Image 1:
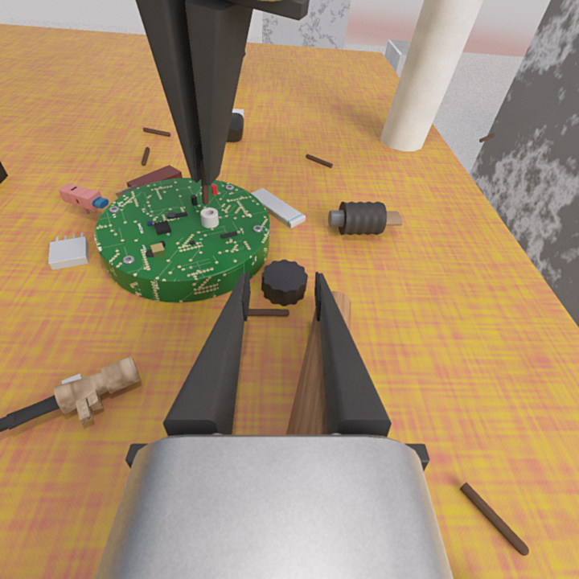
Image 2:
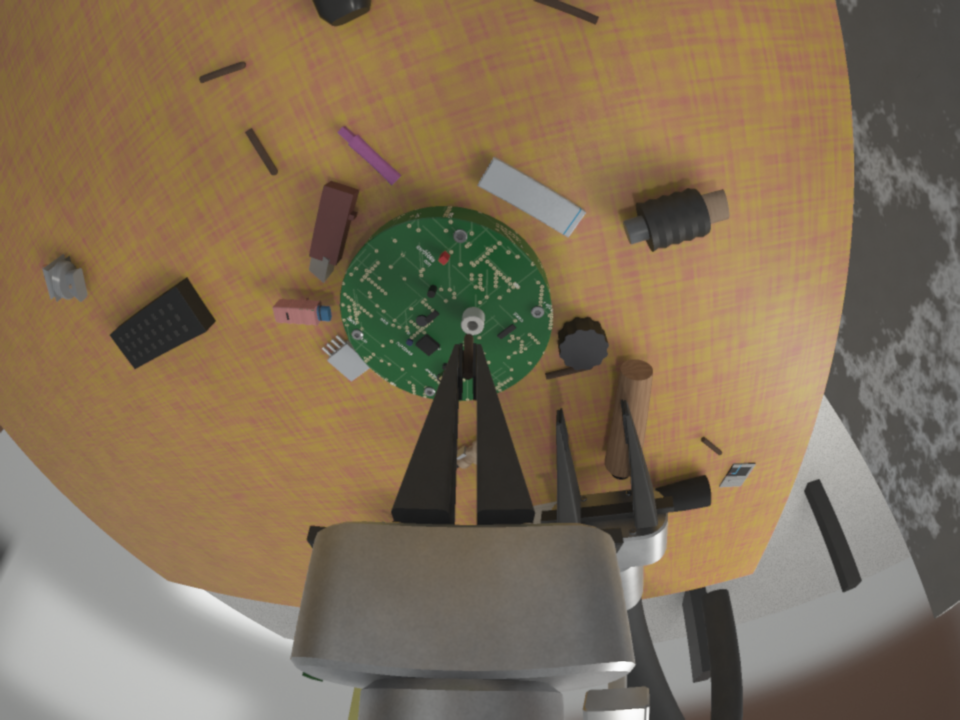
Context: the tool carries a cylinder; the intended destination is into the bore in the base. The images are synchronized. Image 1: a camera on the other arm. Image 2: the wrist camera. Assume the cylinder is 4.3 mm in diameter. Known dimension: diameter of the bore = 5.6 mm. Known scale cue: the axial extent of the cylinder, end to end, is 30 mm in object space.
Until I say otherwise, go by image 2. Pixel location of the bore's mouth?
(472, 325)

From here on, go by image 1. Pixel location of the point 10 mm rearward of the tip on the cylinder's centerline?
(205, 190)

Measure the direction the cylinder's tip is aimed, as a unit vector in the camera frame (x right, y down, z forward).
[-0.14, 0.64, 0.75]

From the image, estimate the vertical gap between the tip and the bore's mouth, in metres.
0.0066 m

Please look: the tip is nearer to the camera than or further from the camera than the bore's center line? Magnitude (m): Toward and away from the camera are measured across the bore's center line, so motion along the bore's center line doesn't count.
nearer, 0.0005 m

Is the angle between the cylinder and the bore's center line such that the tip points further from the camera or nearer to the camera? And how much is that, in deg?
further, 4 degrees

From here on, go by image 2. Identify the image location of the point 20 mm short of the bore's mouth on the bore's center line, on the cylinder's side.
(468, 349)

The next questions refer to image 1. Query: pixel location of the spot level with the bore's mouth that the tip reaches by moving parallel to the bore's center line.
(206, 212)

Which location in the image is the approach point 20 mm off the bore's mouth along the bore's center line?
(206, 184)

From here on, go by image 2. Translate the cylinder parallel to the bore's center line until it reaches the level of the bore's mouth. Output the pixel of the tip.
(470, 327)

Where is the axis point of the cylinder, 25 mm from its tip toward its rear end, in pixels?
(468, 368)

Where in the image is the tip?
(468, 335)

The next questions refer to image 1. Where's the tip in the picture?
(205, 204)

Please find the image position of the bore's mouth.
(209, 212)
